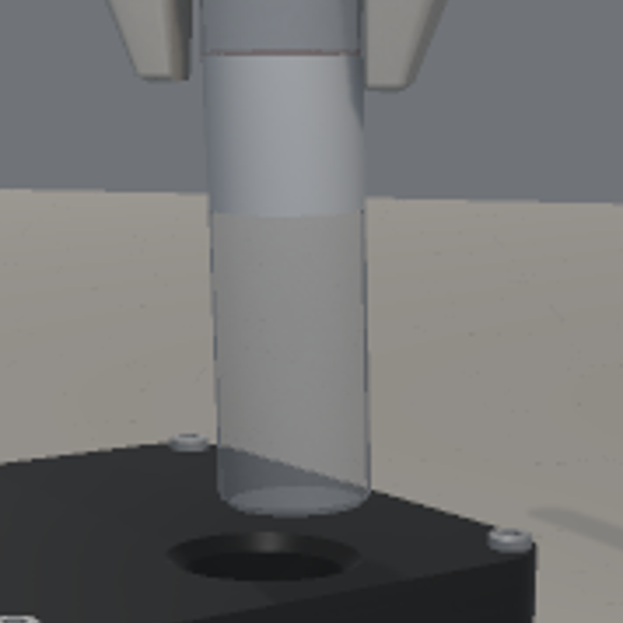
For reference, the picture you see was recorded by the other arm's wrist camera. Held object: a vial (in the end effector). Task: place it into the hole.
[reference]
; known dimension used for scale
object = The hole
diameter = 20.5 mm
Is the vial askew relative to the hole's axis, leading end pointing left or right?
right

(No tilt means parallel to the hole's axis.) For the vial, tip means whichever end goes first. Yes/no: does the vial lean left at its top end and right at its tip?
yes

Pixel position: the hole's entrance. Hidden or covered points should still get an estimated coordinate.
[264, 556]

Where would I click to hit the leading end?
[295, 500]

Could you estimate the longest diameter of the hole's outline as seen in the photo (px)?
165 px

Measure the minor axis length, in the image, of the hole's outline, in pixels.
41 px

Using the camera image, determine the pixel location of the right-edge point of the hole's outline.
[346, 557]

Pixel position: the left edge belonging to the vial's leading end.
[227, 502]

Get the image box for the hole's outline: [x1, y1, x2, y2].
[181, 536, 346, 577]

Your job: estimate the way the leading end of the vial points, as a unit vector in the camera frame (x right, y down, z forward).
[0.00, 0.95, 0.32]

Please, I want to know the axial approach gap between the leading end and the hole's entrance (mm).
7.0 mm

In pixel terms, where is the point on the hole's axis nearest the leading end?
[264, 500]

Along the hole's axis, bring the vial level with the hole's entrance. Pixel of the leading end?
[295, 556]
